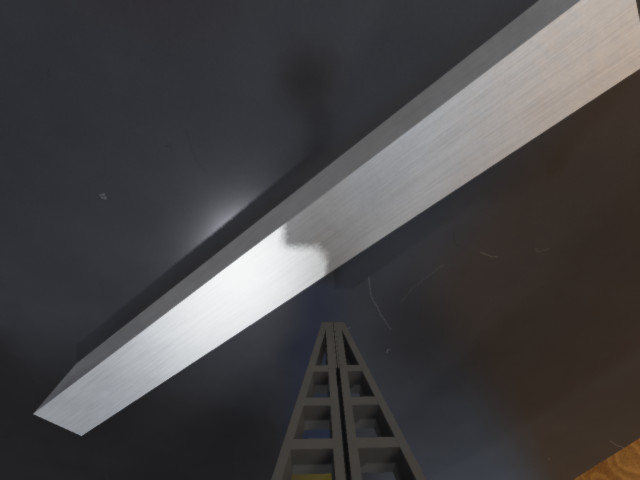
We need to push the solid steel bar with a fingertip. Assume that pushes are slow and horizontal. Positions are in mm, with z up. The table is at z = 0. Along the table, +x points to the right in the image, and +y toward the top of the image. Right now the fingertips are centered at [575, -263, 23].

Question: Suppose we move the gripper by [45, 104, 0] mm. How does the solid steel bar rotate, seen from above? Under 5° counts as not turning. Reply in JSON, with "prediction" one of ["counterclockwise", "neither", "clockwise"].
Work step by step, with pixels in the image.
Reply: The push goes from [332, 331] to [496, 62].
In the image, it goes mostly up.
The center of mass is at [257, 268]. Projected to the push's height, it's at [254, 280].
The push's line passes right of the center of mass.
Pushing up, right of the center of mass, turns it counterclockwise.
Answer: {"prediction": "counterclockwise"}

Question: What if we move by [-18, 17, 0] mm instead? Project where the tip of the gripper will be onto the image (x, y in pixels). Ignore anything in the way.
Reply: [292, 302]

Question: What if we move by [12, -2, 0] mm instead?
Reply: [359, 334]

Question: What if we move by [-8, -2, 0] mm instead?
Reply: [316, 335]

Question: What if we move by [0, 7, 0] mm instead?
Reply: [332, 320]

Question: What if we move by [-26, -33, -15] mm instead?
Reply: [282, 356]
